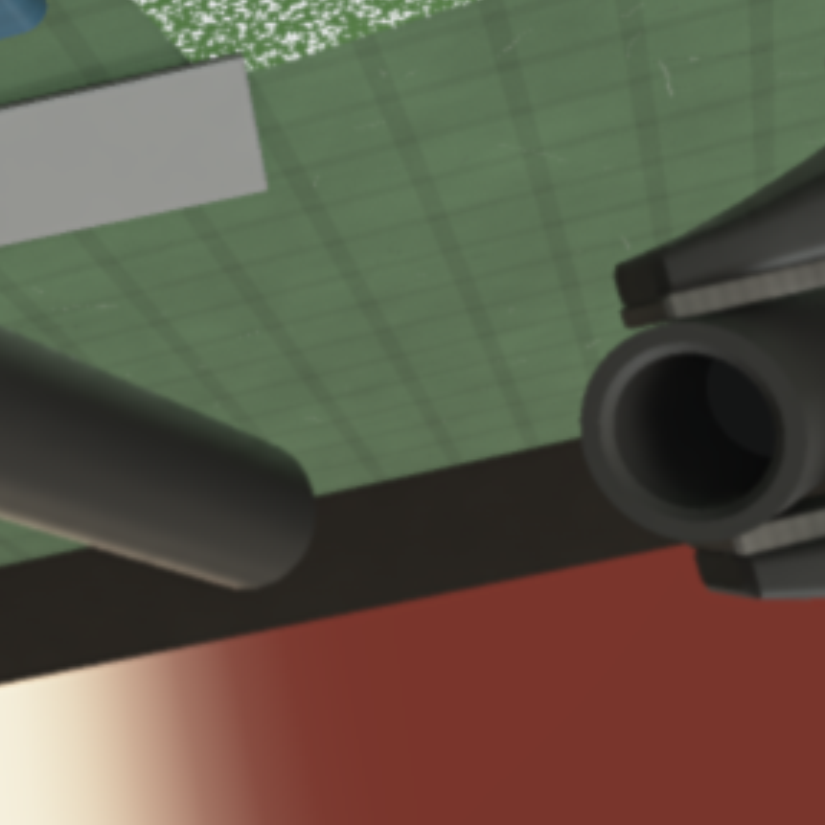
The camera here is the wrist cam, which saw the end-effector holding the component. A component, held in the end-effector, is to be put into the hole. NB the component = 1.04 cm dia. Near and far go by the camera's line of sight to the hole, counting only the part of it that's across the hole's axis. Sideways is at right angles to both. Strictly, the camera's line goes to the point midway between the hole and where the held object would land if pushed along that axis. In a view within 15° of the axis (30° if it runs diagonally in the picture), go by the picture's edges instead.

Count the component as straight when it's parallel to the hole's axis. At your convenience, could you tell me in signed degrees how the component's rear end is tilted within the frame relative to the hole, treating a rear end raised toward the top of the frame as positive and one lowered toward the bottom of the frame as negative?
+16°

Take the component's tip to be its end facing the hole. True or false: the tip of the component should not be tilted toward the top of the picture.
False

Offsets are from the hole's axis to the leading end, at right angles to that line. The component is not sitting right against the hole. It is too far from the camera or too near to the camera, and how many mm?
Too far from the camera, by 22.8 mm.

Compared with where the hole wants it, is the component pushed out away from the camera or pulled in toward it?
Pushed out

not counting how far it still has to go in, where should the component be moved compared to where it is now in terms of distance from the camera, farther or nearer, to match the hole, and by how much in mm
nearer, 22.8 mm
